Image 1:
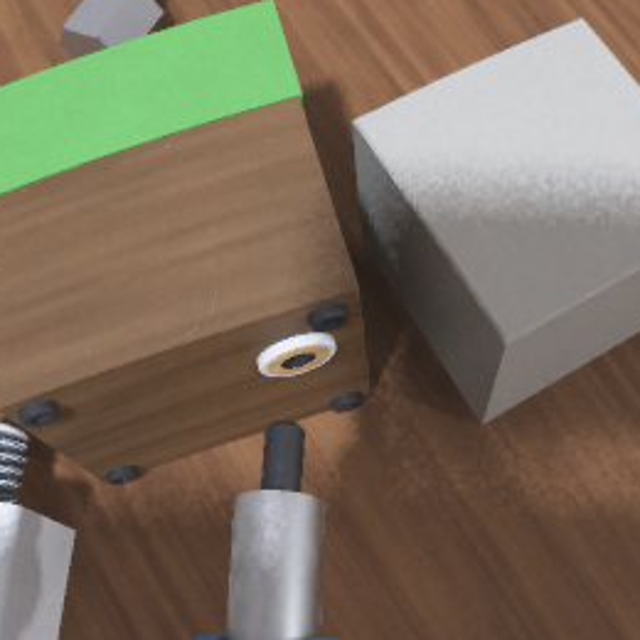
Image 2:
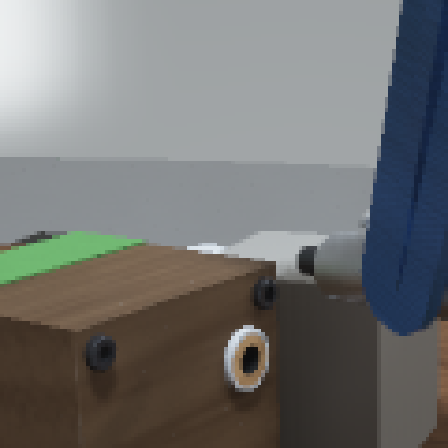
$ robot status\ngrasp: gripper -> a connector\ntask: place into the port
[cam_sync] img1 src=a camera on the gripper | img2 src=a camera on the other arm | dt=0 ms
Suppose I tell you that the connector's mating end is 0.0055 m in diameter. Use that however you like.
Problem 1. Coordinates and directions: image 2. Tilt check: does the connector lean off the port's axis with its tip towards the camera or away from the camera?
Away

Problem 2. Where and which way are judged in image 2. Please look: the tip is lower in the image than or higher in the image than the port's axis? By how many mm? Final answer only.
21.3 mm higher

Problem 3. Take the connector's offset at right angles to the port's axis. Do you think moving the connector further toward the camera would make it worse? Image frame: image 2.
Yes

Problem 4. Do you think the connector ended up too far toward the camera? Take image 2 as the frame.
Yes
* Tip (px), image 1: [285, 425]
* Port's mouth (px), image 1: [298, 360]
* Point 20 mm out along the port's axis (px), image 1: [332, 472]
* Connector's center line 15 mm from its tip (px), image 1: [278, 532]
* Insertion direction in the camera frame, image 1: [-0.32, -0.93, 0.15]
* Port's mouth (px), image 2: [250, 360]
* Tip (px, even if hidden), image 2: [305, 260]
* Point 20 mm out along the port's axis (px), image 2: [331, 377]
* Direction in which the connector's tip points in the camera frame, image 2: [-0.57, -0.23, 0.79]
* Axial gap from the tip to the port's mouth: 17.1 mm
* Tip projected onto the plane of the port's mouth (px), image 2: [234, 250]
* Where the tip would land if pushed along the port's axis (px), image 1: [254, 314]
